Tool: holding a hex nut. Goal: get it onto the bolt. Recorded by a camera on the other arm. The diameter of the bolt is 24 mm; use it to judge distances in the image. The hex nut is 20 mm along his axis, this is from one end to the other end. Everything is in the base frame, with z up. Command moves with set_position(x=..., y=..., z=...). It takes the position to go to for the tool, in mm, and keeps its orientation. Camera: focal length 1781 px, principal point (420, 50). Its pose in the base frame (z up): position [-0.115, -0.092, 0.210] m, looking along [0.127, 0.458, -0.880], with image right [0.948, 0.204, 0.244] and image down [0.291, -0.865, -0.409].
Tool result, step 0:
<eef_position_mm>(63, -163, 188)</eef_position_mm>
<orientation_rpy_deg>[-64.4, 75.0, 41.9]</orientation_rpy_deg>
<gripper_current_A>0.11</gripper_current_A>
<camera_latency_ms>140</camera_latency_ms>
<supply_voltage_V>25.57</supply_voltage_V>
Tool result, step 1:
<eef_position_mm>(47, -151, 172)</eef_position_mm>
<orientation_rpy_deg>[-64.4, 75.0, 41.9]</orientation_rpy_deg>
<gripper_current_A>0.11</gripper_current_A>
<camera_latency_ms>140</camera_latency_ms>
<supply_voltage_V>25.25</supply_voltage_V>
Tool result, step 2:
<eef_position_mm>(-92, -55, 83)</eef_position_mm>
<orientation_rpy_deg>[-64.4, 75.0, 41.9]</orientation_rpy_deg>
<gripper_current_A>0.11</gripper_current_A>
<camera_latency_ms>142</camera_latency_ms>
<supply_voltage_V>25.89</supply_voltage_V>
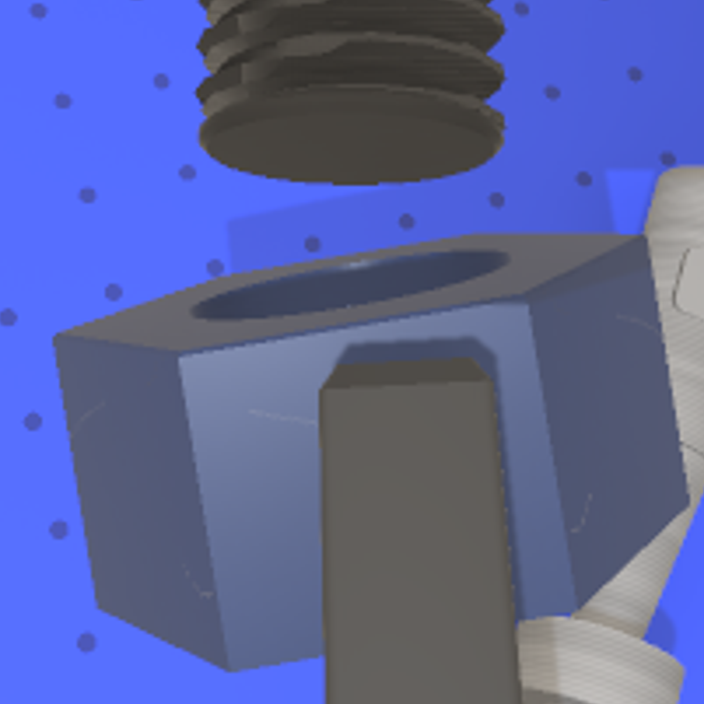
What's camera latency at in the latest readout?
142 ms
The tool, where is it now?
(-92, -55, 83)
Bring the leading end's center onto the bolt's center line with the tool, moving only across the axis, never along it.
set_position(x=-92, y=-55, z=83)
